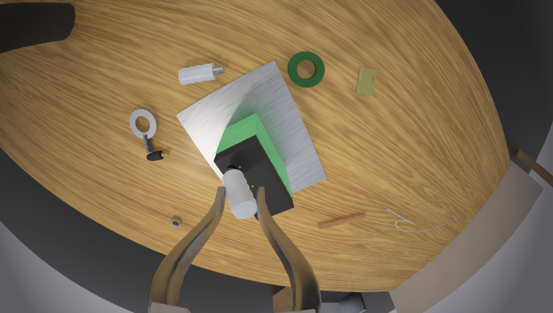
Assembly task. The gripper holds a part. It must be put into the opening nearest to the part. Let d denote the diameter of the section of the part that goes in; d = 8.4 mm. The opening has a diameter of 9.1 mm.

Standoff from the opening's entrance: 1.4 mm
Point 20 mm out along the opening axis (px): (229, 184)
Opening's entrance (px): (232, 170)
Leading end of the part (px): (230, 171)

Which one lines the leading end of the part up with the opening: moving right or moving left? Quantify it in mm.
1.4 mm right

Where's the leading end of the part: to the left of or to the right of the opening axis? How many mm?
1.4 mm left

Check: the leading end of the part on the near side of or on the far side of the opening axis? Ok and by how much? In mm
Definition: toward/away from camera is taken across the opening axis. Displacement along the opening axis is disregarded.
0.8 mm to the far side
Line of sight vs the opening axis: 34°

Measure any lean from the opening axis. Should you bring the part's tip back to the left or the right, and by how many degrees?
The right, 19°

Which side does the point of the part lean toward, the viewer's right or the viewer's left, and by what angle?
The viewer's left, 19°
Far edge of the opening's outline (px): (231, 174)
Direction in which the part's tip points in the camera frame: [-0.36, -0.50, 0.79]
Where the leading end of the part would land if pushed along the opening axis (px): (230, 170)
